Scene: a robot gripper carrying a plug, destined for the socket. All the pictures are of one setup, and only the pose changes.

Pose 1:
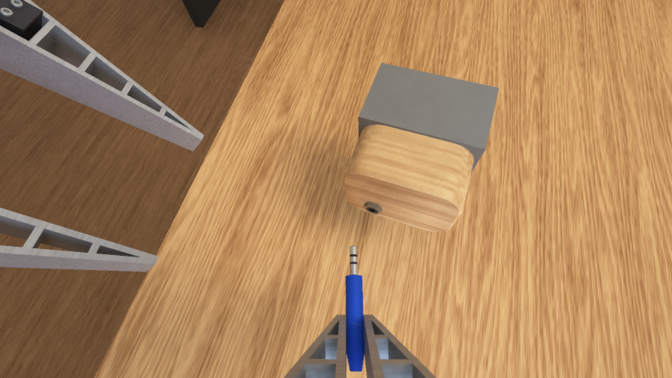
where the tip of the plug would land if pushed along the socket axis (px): (369, 202)
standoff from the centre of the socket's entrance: 24.1 mm

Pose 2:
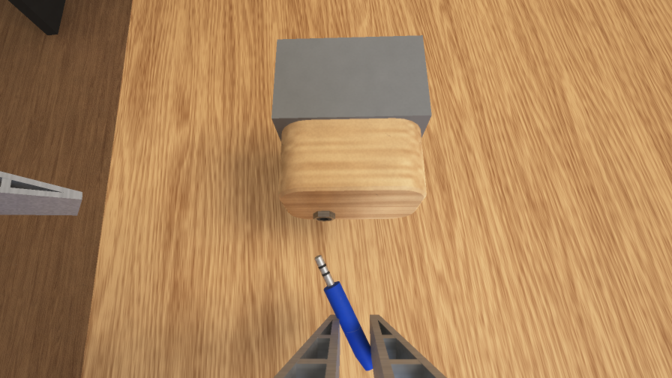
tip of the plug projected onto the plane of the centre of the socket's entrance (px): (318, 220)
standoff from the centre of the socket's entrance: 15.8 mm

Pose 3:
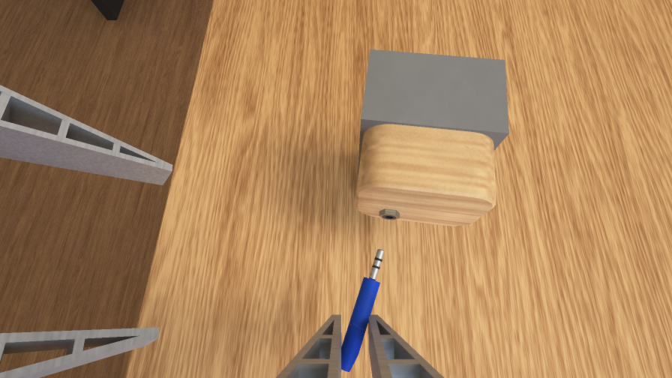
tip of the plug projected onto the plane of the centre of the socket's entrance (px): (384, 216)
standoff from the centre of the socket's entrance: 16.0 mm

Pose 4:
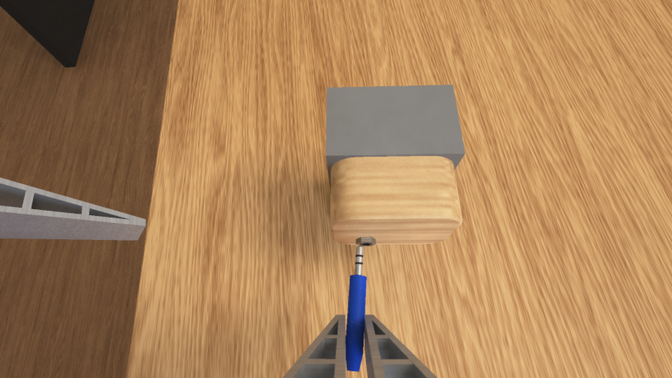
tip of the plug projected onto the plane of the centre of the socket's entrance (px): (359, 242)
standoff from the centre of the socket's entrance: 2.0 mm

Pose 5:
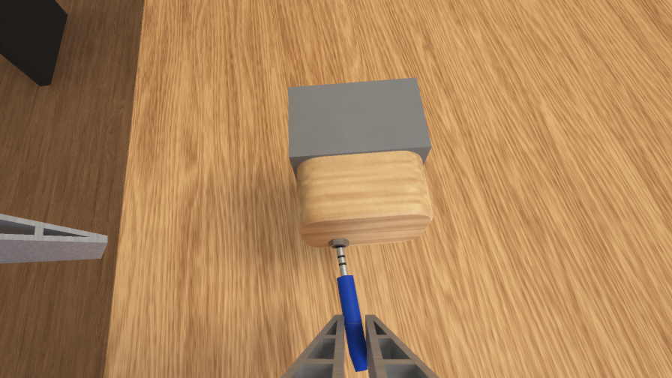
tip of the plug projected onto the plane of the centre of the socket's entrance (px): (339, 246)
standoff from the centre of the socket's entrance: 0.3 mm

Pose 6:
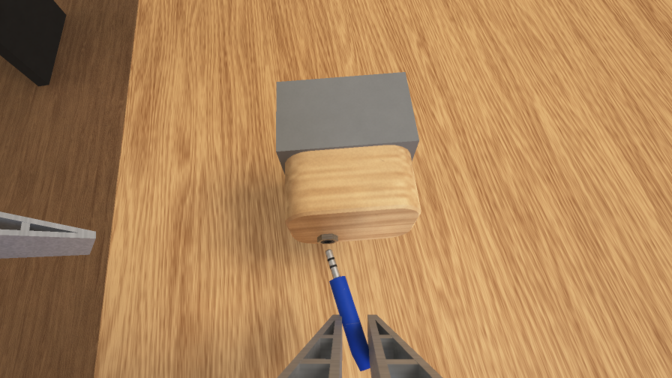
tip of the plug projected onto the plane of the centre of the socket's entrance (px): (327, 243)
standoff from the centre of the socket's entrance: 3.3 mm

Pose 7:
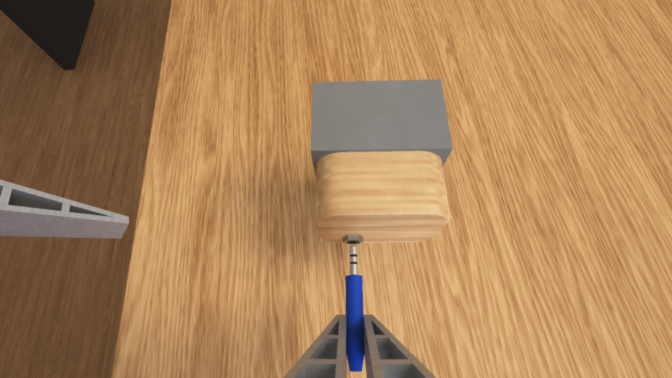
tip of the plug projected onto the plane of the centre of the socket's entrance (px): (353, 242)
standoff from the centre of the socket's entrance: 2.0 mm

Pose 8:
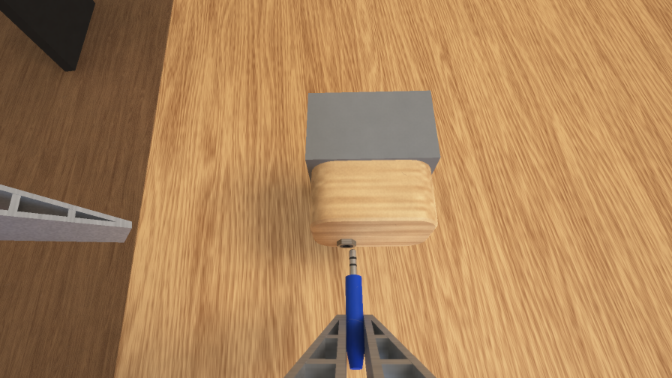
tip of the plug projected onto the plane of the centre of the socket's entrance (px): (352, 246)
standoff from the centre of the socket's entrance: 2.0 mm
